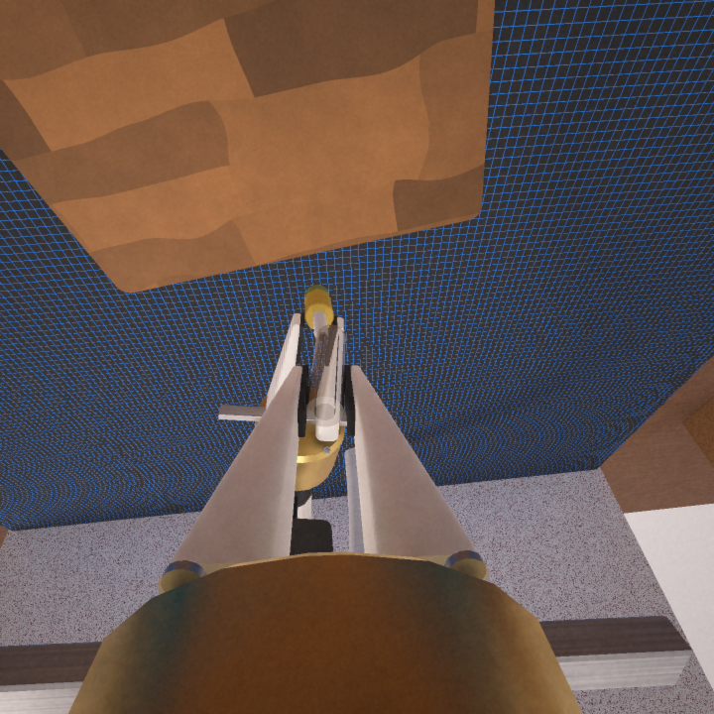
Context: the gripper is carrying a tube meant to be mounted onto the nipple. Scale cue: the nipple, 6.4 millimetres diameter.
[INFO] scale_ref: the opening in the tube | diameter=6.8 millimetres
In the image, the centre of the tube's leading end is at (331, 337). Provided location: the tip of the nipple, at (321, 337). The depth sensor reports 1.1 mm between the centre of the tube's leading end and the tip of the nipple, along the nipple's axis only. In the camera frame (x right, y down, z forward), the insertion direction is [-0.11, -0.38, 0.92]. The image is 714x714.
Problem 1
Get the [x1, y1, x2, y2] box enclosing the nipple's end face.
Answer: [315, 332, 327, 343]
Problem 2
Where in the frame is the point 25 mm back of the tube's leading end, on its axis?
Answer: (328, 368)
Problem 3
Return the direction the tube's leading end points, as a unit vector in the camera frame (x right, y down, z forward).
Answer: [0.00, -0.50, 0.87]
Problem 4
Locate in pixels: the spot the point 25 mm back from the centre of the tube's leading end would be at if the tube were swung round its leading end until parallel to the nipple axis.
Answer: (335, 360)
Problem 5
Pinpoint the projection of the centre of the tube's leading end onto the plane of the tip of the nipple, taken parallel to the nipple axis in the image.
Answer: (330, 336)
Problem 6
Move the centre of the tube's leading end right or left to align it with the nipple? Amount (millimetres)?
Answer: 4 mm left
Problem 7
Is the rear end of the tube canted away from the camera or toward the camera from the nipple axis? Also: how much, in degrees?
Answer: 7° away
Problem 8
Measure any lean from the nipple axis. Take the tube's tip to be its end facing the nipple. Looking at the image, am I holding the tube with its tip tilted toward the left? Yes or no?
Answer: No
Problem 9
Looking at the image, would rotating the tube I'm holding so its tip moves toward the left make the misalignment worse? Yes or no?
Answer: No
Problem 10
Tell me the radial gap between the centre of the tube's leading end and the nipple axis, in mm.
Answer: 4
